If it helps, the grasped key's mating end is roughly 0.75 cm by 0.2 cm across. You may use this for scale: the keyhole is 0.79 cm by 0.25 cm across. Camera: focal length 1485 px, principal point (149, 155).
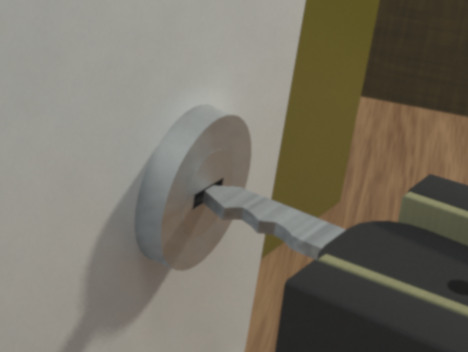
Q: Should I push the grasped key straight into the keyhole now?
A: Yes. It's lined up and straight, so guide it straight in.
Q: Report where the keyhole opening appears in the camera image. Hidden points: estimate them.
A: (207, 193)
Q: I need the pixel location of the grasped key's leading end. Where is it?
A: (207, 194)
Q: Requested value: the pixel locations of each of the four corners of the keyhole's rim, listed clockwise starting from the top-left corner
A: (194, 194), (223, 177), (221, 192), (191, 209)
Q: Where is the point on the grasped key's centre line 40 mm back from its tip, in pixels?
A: (464, 299)
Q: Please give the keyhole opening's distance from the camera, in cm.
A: 21.3 cm
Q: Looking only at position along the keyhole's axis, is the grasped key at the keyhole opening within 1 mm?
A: yes
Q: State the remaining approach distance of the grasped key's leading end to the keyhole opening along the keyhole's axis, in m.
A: 0.0002 m
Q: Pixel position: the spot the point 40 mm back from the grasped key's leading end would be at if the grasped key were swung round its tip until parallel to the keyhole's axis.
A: (464, 298)
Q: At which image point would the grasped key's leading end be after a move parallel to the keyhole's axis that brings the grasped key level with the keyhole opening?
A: (207, 193)
